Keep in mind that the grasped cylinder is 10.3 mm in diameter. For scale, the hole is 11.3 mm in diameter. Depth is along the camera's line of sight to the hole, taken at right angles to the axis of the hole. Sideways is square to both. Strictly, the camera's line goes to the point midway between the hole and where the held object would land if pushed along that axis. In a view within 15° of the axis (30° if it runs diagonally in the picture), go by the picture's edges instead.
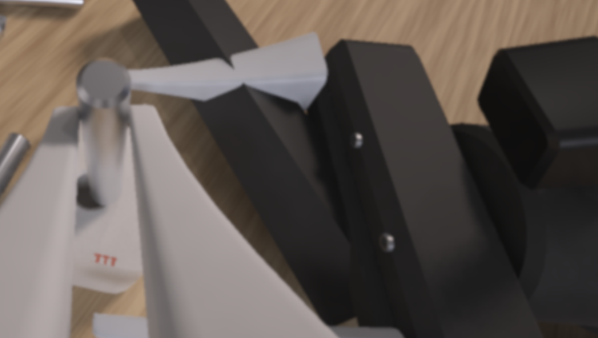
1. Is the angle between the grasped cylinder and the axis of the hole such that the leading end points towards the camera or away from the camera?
Away

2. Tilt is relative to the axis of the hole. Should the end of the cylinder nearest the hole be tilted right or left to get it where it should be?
left

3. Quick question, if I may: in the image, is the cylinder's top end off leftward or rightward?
It is off 6° leftward.

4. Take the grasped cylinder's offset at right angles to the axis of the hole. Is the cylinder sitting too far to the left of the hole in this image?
No

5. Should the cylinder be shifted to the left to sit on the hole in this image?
Yes

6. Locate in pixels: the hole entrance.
[90, 189]

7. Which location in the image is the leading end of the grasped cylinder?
[105, 189]

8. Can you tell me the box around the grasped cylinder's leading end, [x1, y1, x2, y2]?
[93, 176, 118, 202]

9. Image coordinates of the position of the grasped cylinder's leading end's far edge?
[110, 177]

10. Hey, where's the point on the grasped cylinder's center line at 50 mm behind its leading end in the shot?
[104, 134]

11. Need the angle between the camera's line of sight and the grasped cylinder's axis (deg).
14 degrees

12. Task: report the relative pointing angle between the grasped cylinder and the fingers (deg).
53 degrees

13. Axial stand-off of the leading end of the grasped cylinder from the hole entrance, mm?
2 mm

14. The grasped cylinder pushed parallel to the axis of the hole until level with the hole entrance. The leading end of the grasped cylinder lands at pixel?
[104, 191]
